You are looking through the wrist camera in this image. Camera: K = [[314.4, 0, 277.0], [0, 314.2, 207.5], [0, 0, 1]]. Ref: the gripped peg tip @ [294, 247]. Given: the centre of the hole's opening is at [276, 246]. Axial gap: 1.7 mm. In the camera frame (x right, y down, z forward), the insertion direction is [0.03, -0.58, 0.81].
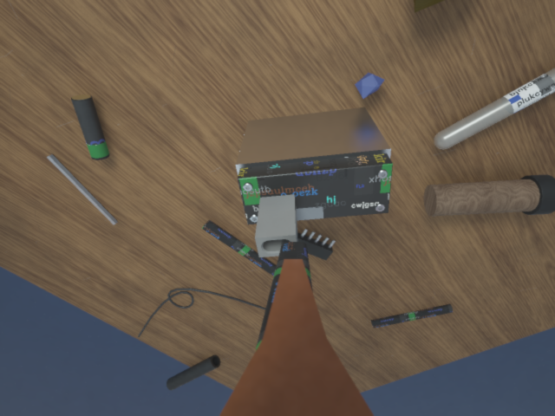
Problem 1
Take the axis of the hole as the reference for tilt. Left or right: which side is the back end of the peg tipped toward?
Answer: Left
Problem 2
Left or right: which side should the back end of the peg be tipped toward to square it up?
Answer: Right
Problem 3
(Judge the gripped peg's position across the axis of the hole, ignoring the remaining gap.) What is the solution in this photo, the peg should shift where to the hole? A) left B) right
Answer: A
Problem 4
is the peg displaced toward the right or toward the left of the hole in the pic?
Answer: toward the right
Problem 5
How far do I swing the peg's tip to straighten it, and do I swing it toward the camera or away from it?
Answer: 30°, toward the camera
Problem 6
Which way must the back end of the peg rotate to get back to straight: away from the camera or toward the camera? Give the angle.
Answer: Away from the camera, 30°
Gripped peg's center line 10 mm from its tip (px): [293, 252]
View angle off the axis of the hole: 42 degrees
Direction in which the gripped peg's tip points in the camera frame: [0.07, -0.10, 0.99]
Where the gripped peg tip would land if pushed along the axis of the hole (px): [294, 245]
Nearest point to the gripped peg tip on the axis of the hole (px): [276, 248]
